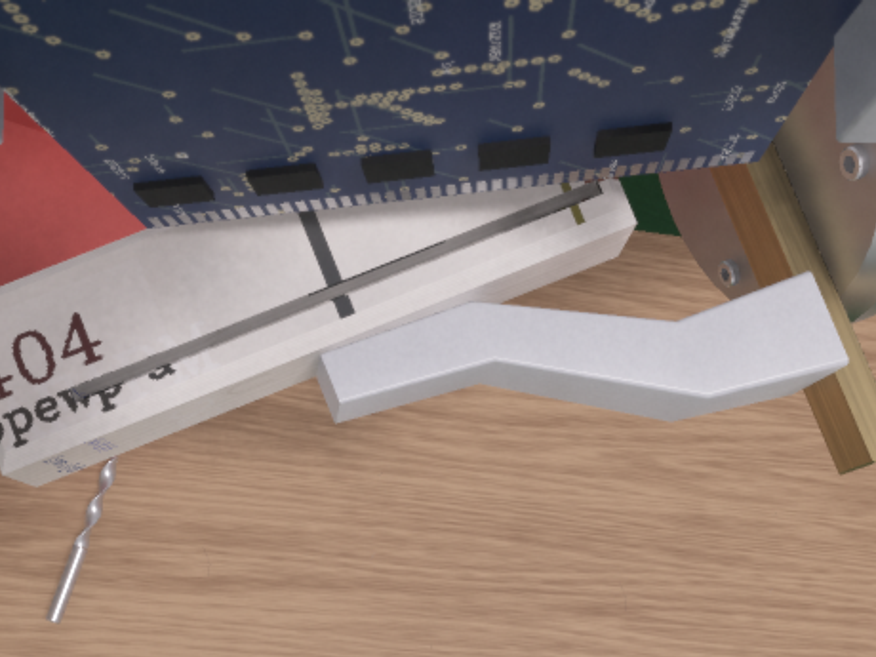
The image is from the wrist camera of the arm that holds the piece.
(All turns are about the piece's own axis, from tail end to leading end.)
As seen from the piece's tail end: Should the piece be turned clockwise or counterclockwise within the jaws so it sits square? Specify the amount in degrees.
4° clockwise

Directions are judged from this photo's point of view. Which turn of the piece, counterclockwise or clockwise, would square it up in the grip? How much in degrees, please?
4° clockwise

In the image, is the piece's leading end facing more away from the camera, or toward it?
Away
